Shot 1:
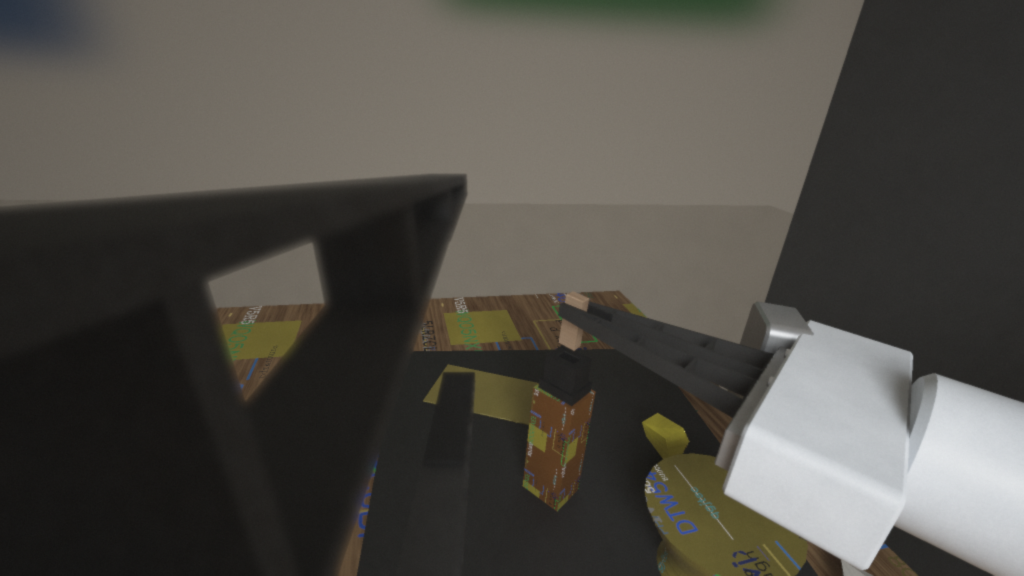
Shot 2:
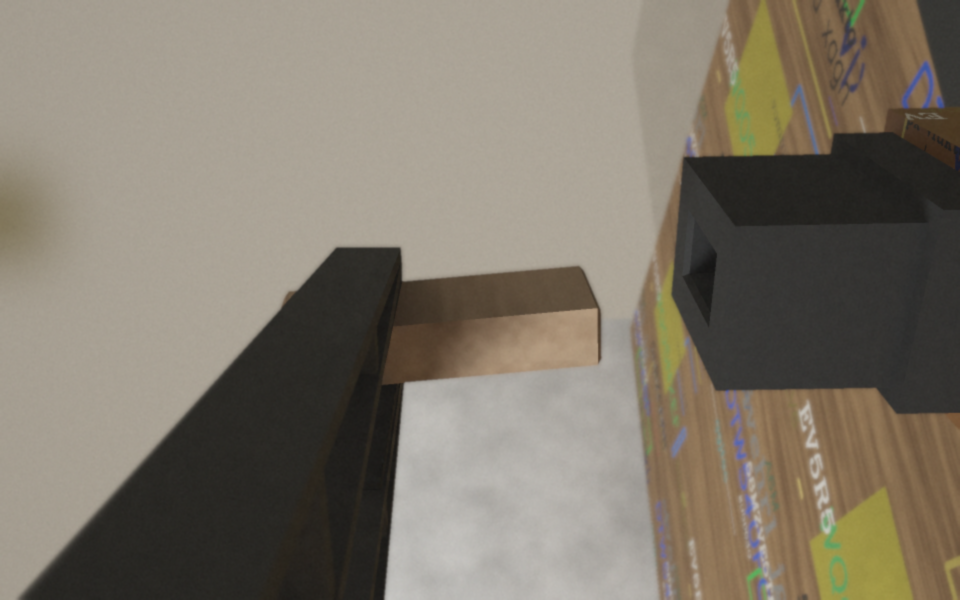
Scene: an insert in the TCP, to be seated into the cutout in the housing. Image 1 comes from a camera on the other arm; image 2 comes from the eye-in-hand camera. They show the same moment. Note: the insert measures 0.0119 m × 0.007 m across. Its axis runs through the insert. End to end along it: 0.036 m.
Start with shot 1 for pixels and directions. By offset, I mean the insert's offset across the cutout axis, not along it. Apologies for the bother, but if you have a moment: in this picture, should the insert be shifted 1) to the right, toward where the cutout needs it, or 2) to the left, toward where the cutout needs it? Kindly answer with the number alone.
1
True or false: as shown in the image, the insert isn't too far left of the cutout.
False
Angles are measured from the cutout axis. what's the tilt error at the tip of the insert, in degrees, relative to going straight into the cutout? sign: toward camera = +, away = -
-4.2°
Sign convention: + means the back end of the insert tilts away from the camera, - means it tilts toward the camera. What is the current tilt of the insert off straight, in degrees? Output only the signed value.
-4.2
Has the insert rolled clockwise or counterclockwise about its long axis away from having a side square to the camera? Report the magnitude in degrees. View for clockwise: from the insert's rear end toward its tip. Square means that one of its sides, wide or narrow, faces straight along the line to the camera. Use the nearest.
28.8° clockwise
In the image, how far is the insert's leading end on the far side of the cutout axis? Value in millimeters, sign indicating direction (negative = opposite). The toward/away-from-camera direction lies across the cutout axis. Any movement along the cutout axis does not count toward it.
-5.1
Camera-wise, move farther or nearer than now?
Farther
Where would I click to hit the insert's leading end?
[569, 344]
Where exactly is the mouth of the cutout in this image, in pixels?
[569, 357]
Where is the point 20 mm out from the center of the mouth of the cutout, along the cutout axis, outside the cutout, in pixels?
[572, 330]
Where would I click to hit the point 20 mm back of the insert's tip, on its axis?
[573, 318]
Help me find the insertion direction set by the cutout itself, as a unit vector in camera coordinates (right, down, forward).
[-0.07, 0.91, 0.41]
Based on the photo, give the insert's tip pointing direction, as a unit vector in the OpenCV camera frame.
[-0.08, 0.87, 0.48]
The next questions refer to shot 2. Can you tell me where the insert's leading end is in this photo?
[592, 312]
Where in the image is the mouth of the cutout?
[698, 265]
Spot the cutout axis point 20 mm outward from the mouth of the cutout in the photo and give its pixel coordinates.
[523, 269]
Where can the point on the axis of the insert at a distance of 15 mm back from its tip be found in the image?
[463, 324]
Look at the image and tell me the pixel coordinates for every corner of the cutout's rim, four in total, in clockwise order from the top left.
[689, 216], [714, 257], [708, 319], [683, 273]
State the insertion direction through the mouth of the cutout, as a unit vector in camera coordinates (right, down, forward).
[1.00, -0.02, -0.01]
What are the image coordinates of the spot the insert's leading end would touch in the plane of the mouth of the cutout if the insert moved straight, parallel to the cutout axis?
[698, 311]
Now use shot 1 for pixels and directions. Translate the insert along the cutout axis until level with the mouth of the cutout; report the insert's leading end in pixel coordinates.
[567, 361]
